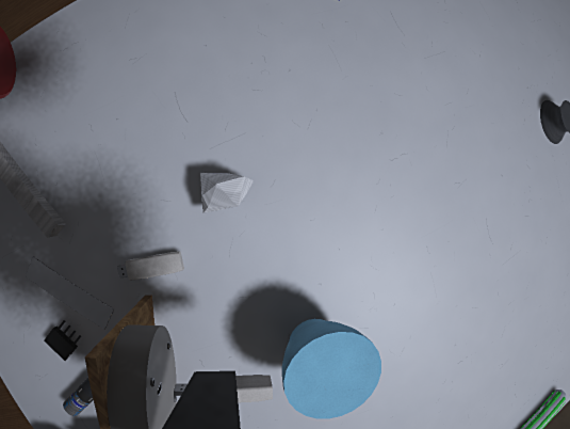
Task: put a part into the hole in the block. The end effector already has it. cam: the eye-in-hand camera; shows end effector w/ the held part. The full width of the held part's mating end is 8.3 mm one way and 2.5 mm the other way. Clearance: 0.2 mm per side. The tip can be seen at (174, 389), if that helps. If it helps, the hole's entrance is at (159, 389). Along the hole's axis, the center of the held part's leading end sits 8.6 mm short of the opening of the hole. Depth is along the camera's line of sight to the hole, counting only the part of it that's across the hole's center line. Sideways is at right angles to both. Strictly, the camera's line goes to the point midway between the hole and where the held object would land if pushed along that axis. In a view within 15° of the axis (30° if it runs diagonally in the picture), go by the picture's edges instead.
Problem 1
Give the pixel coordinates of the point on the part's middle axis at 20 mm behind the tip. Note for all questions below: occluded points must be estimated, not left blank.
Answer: (220, 389)
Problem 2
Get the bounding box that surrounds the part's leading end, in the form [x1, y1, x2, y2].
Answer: [173, 383, 176, 395]
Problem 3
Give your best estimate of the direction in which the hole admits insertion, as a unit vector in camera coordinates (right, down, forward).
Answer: [-1.00, 0.04, 0.00]
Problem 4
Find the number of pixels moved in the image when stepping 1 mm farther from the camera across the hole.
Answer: 0.5
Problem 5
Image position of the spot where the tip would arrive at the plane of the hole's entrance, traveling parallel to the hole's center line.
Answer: (155, 388)
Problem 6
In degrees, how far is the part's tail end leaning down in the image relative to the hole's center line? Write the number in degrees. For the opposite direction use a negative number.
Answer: -0.1
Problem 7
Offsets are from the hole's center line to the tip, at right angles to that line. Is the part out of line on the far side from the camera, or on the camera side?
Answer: On the camera side, 7.1 mm.
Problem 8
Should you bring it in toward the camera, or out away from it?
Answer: Out away from it
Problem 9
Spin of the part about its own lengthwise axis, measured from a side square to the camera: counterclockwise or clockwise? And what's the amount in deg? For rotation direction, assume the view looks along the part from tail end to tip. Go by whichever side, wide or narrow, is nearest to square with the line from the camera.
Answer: Hard to tell from this view: somewhere between 10.0 deg counterclockwise and 38.0 deg counterclockwise. I'd look again from closer, or from another side.
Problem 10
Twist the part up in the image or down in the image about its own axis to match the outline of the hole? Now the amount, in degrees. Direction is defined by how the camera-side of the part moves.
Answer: Can't tell exactly from this view: somewhere between 21.0 deg up and 7.0 deg down. A closer look or another angle would help.
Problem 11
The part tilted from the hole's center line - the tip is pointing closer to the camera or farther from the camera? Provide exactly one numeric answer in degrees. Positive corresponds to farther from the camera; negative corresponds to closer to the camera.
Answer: 0.1
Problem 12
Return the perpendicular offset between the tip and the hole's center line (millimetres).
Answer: 7.1
